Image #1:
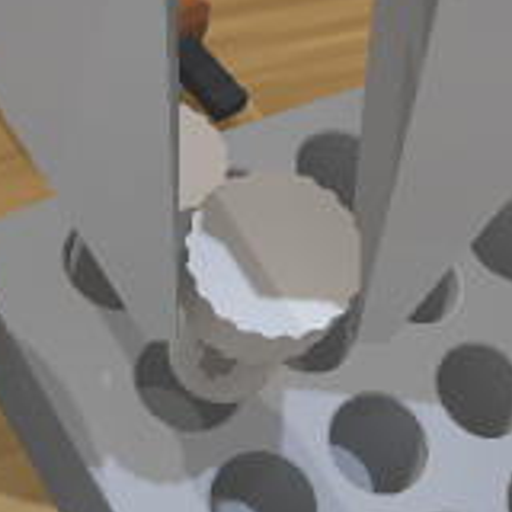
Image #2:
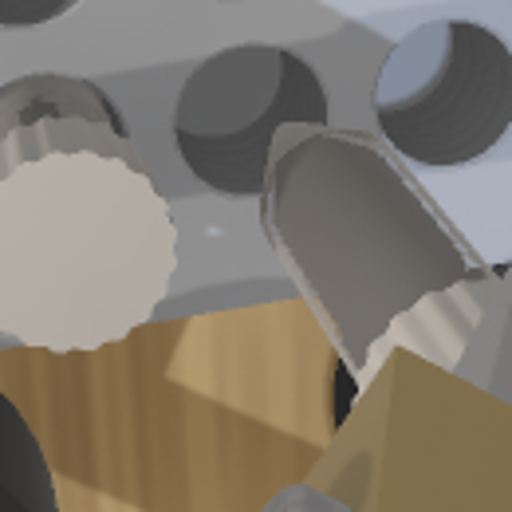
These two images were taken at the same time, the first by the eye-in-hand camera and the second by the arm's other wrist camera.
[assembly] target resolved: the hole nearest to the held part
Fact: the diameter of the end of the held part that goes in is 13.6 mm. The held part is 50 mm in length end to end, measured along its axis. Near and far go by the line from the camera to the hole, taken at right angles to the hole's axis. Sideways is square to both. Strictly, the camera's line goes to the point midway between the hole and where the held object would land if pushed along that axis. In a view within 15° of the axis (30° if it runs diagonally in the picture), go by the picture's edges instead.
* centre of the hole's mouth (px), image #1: [190, 377]
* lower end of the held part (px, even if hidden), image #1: [210, 371]
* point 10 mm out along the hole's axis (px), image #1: [208, 348]
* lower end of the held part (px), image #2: [289, 137]
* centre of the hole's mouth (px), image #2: [253, 122]
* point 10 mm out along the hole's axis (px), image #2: [274, 150]
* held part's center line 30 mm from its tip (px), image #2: [410, 305]
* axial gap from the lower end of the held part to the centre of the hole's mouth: 7 mm
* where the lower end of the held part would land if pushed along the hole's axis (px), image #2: [274, 118]
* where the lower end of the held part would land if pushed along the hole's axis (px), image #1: [198, 390]
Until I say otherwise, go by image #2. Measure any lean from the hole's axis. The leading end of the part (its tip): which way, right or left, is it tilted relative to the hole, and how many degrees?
Left, 5.6°
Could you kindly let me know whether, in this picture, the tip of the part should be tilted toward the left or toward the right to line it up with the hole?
The tip should be tilted toward the right.
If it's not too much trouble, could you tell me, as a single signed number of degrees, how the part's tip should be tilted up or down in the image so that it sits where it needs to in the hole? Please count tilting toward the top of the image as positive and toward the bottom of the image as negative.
-11.2°
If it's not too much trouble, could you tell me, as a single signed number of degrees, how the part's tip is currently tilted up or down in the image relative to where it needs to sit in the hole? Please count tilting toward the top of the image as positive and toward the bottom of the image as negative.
+11.2°
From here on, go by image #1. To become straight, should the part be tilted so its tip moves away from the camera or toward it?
It should be tilted so its tip moves toward the camera.
